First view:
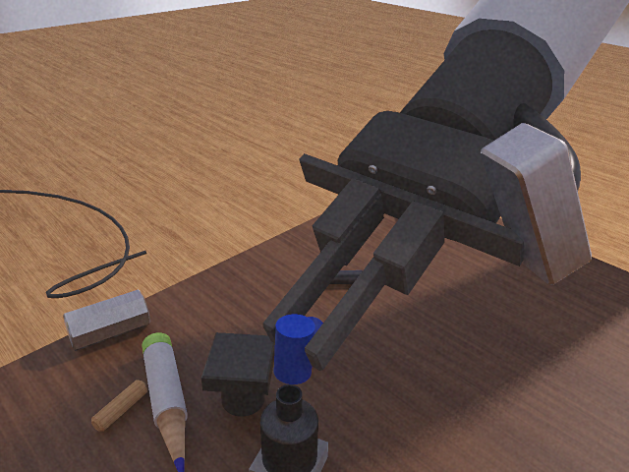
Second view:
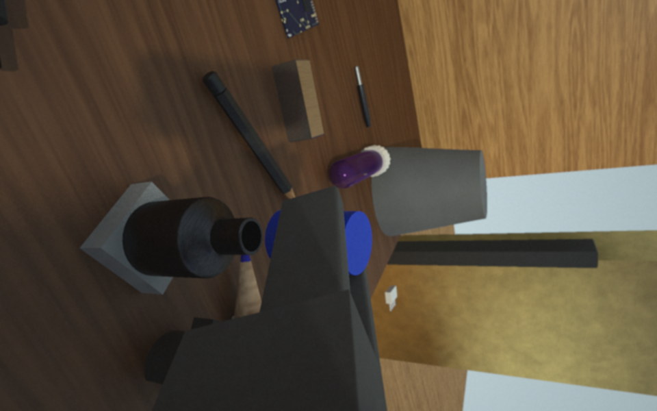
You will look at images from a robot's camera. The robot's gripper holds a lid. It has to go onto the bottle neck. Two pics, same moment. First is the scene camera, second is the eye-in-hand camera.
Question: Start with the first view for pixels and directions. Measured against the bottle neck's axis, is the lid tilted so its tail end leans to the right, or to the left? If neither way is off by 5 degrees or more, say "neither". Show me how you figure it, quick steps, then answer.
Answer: Leading end at (292, 372)
20 mm back along its center line: (294, 337)
If it were straight, that would be at (292, 339)
The difference has a component of 2.3 px to the right
At about 2.24 px/mm, that's 2.3 / 2.24 = 1.0 mm
Its tail end leans asin(1.0 / 20) = 3° that way, so its leading end points to the left
So: neither

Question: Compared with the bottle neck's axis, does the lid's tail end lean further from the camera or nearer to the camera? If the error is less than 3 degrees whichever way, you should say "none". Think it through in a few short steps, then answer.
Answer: If it were straight, the lid would be seen about 44° from end-on
It's seen about 49° from end-on
Its tail end leans 49 - 44 = 5° further from the camera, so its leading end points nearer to the camera
So: further
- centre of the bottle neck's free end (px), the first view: (289, 393)
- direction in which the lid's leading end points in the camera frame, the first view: [-0.07, 0.89, 0.45]
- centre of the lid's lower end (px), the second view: (282, 237)
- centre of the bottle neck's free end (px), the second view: (251, 236)
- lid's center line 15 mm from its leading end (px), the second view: (323, 240)
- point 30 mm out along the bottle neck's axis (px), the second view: (332, 234)
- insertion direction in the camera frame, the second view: [-0.89, 0.06, 0.46]
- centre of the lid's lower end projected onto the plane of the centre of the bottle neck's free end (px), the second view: (248, 237)
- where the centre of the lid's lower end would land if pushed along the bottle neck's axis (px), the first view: (292, 392)
